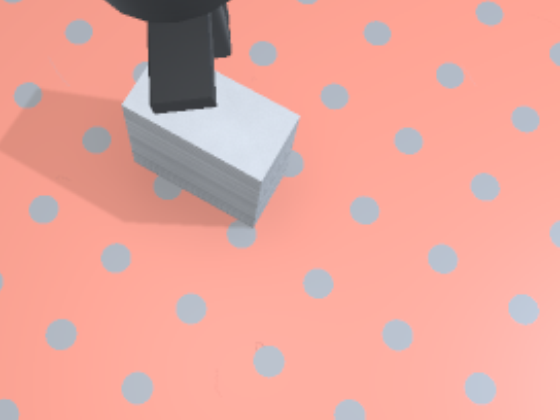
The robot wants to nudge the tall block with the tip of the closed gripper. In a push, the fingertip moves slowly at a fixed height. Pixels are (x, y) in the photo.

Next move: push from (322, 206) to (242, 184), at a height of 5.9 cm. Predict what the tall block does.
It slides, and turns clockwise by about 15° (seen from above).

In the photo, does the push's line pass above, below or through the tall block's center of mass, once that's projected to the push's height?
Below it

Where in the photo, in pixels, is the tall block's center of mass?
(210, 140)

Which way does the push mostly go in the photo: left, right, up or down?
left
